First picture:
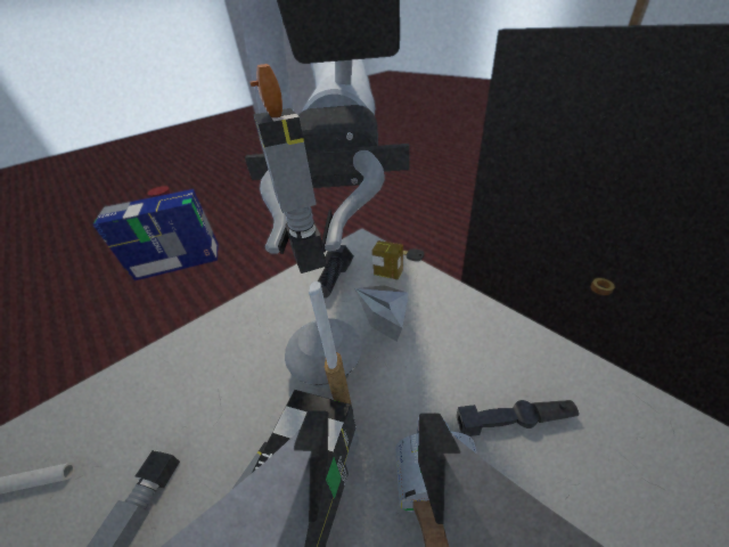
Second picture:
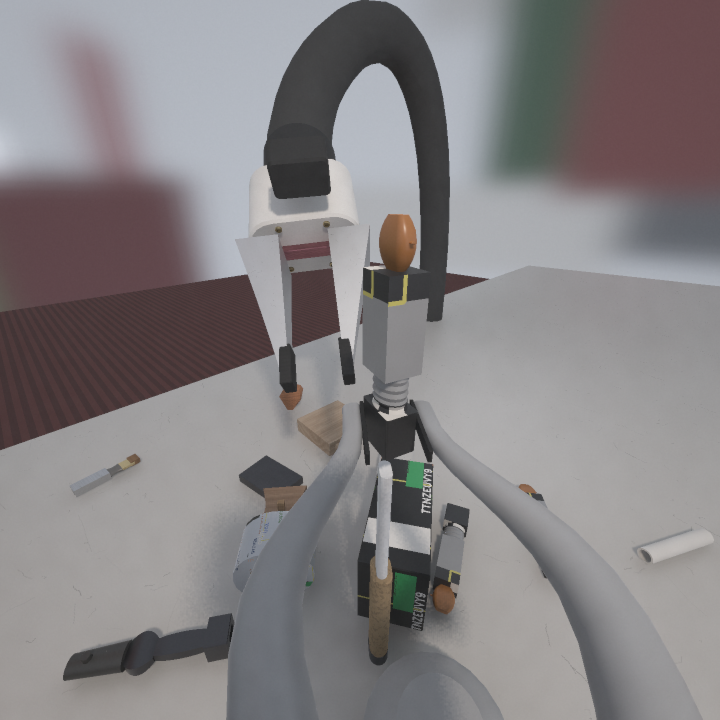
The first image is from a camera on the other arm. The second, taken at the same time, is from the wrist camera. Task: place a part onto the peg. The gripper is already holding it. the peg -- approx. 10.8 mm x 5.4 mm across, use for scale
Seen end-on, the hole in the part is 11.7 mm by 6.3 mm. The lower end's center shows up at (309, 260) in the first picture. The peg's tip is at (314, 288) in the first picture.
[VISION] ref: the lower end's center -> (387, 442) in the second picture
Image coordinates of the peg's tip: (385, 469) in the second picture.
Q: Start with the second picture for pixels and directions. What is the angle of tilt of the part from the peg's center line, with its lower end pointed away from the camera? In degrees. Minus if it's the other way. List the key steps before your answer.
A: If it were straight, the part would be seen about 51° from end-on
It's seen about 51° from end-on
Its upper end leans 51 - 51 = 0°
Final answer: 0

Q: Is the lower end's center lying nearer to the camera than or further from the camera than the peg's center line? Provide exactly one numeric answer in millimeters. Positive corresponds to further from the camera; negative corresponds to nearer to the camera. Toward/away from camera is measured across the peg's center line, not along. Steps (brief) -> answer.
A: The second picture: lower end at (387, 442), peg at (385, 469)
The first picture: lower end at (309, 260), peg at (314, 288)
Let g be the gap along the axis, d the offset away from the second picture's camera, and s the offset to the right in the second picture
s ≈ 0.4 mm
In the second picture it looks 10.3 mm out along the axis: 0.73 g + 0.68 d = 10.3
In the first picture it looks 14.3 mm out along the axis: 0.75 g - 0.58 d + 0.3 s = 14.3
Solving: g = 16.7 mm, d = -2.8 mm
Final answer: -2.8

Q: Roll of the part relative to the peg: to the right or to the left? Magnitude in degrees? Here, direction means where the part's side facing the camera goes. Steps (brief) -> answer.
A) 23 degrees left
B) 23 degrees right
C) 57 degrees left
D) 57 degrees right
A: Across its lower end, its midline runs from (373, 446) to (401, 437)
Matched to the peg, that would run from (371, 442) to (404, 441)
So it's rolled about 23° to the right
Final answer: B

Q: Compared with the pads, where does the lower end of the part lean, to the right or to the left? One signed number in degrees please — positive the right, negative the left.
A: 0

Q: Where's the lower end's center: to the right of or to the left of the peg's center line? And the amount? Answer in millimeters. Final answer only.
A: right, 0.4 mm

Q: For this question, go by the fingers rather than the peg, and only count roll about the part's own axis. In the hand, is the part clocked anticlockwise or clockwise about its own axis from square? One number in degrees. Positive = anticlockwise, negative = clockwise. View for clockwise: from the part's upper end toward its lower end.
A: +23

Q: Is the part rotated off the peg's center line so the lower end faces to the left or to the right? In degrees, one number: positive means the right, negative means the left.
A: 0
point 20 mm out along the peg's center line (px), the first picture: (307, 258)
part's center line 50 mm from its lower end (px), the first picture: (286, 161)
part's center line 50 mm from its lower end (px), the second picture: (393, 322)
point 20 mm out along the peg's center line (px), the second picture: (387, 431)
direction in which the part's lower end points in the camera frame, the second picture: [0.00, 0.90, 0.43]
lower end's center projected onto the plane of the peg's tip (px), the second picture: (386, 474)
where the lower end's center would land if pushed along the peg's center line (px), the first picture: (315, 284)
